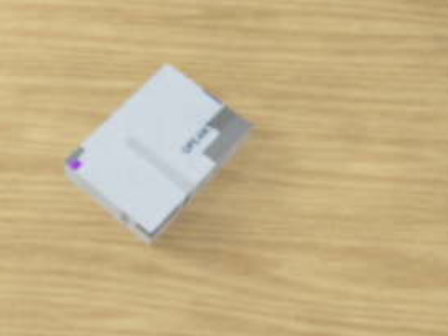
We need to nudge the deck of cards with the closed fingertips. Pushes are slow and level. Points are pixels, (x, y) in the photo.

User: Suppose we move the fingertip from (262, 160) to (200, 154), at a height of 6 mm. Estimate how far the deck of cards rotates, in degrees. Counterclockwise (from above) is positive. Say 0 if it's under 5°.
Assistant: 13
